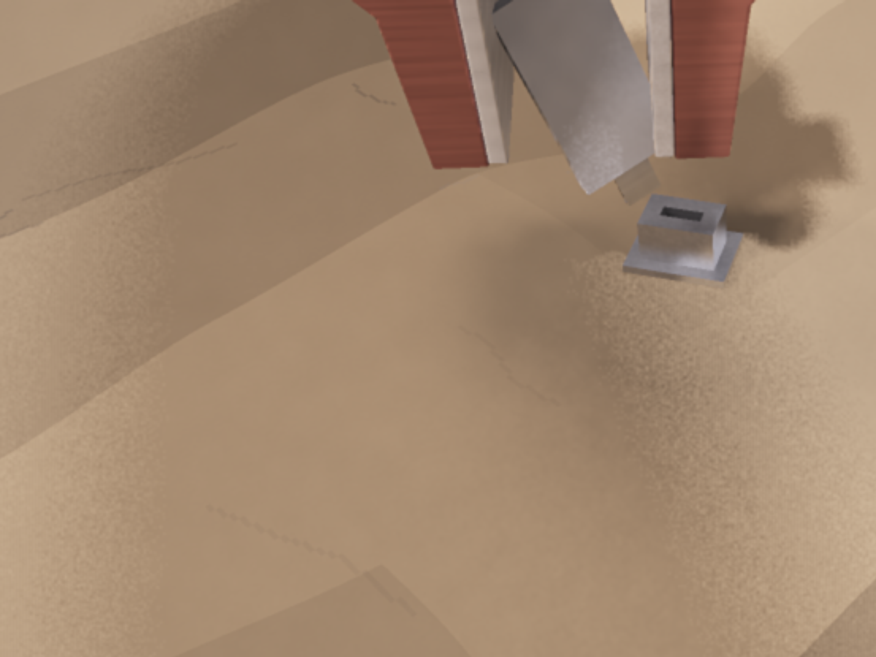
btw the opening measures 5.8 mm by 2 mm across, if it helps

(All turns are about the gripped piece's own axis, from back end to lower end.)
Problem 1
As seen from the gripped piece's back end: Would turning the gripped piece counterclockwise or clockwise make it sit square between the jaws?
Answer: Clockwise
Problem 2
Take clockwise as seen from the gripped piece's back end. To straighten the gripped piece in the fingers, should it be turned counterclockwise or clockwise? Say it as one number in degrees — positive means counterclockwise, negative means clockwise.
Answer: -17
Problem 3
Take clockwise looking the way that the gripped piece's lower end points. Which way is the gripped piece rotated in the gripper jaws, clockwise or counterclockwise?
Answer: Counterclockwise
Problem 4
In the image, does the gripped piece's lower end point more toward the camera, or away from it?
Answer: Away
